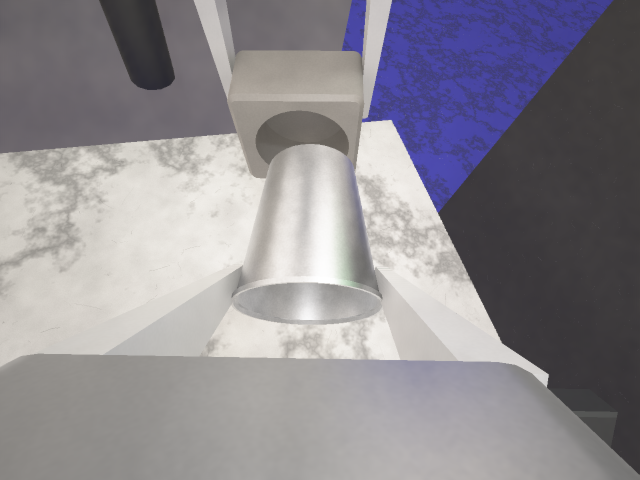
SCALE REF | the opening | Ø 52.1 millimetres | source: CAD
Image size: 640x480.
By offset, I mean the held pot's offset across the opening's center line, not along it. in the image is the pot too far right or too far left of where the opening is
too far right
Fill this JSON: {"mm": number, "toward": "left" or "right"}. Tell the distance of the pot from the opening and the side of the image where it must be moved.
{"mm": 5.7, "toward": "left"}
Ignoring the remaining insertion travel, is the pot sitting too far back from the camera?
No.
